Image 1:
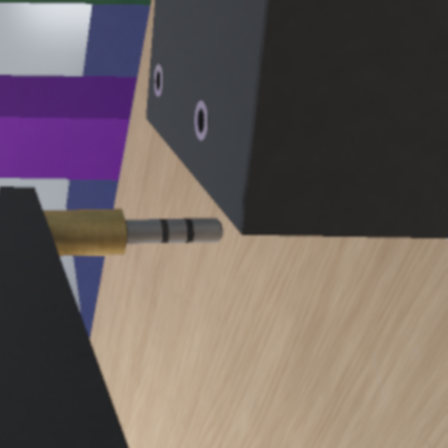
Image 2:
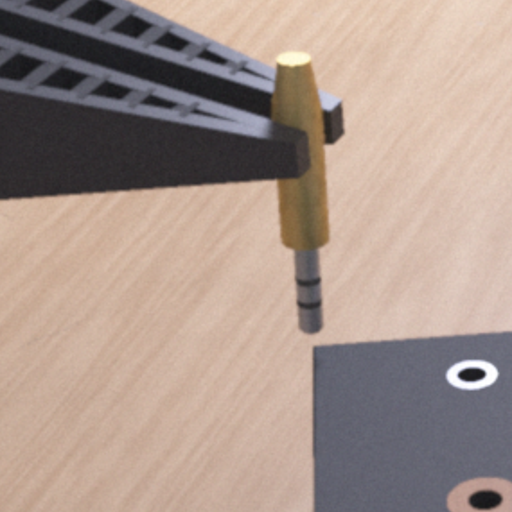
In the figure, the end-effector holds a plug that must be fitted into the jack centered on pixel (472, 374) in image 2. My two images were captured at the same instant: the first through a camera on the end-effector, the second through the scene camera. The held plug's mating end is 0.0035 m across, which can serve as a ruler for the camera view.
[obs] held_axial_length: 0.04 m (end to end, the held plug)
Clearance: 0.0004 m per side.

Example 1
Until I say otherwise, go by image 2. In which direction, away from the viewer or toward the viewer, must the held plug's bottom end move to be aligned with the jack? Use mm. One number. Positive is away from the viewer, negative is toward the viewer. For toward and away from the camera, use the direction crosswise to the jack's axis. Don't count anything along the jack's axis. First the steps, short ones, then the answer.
Image 2: tip at [311, 330], jack at [472, 374]
Image 1: tip at [220, 229], jack at [201, 120]
Let g be the gap along the axis, d the offset away from image 2's camera, and s the offset to the right in image 2
s ≈ -21.3 mm
In image 2 it looks 7.6 mm out along the axis: 0.84 g + 0.55 d + 0.02 s = 7.6
In image 1 it looks 15.6 mm across the axis (down is positive): 0.96 d - 0.26 s = 15.6
Solving: g = 2.7 mm, d = 10.5 mm
=> -10.5
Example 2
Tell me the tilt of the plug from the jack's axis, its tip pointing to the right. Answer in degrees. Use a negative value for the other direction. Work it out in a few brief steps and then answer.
Tip at [311, 330]
30 mm back along its center line: [298, 131]
If it were straight, that would be at [291, 137]
The difference has a component of 7.2 px to the right
At about 7.68 px/mm, that's 7.2 / 7.68 = 0.9 mm
Its back end leans asin(0.9 / 30) = 2° that way, so its tip points to the left
=> -2
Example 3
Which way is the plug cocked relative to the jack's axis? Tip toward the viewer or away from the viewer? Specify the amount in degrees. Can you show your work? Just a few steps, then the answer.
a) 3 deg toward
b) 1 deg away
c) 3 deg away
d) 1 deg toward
Tip at [311, 330]
30 mm back along its center line: [298, 131]
If it were straight, that would be at [291, 137]
The difference has a component of 5.6 px away from the viewer
At about 3.47 px/mm, that's 5.6 / 3.47 = 1.6 mm
Its back end leans asin(1.6 / 30) = 3° that way, so its tip points toward the viewer
=> a
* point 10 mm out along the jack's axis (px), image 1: [141, 119]
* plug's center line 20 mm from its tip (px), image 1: [80, 232]
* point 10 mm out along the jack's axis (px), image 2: [468, 312]
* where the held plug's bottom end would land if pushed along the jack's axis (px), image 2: [313, 347]
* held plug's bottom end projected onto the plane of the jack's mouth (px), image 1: [240, 230]
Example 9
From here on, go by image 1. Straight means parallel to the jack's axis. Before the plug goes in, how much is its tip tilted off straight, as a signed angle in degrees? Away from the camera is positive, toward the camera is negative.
-3°
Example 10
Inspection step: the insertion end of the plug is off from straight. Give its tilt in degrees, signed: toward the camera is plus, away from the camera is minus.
3°
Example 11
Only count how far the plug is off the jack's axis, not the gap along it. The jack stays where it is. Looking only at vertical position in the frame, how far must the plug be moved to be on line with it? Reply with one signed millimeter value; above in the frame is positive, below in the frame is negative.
+16.8 mm
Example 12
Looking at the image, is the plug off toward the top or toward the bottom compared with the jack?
It's off toward the bottom of the image.
